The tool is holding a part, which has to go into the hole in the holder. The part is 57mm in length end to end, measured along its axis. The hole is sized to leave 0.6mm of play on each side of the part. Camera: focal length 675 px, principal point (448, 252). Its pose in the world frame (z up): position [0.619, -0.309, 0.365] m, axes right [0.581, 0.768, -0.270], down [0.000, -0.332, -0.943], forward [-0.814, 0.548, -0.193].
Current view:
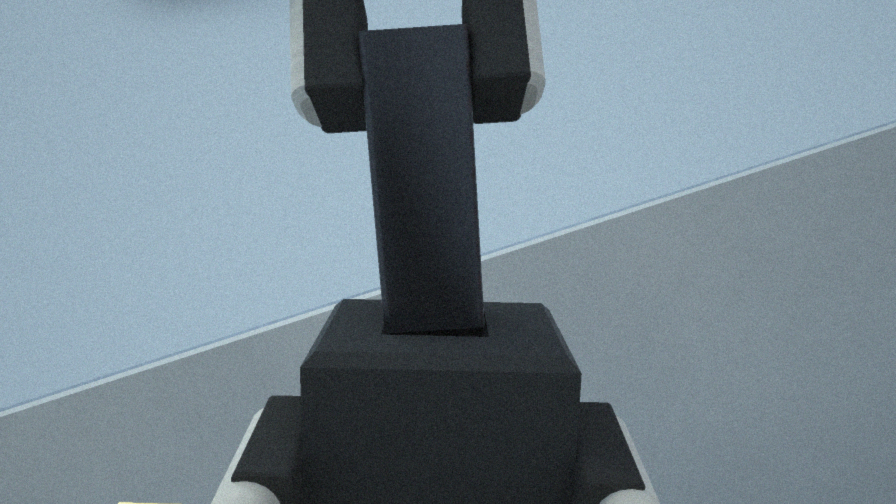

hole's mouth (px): (435, 319)
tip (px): (435, 315)
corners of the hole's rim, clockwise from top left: (389, 304), (483, 306), (489, 336), (380, 334)
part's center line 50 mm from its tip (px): (417, 70)
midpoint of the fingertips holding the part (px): (420, 106)
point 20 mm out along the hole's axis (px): (437, 226)
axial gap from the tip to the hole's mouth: 1.0 mm
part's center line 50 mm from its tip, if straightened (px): (440, 70)
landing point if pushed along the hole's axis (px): (435, 319)
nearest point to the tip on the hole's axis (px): (435, 314)
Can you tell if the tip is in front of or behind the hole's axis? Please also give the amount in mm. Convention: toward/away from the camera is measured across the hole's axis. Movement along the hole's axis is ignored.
in front, 0.2 mm
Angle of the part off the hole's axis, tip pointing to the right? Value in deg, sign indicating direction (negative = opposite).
5
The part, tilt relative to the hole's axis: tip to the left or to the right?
right
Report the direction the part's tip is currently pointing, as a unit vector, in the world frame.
[-0.13, -0.16, -0.98]
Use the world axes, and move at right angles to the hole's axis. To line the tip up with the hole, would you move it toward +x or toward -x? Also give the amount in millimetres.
0.0 mm
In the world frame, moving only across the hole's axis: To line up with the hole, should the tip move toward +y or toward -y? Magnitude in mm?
+y, 0.2 mm
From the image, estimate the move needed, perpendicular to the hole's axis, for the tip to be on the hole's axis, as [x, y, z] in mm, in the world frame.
[0.0, 0.2, 0.0]
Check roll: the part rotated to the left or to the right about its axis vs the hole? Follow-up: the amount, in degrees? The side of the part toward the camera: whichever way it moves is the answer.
0 degrees
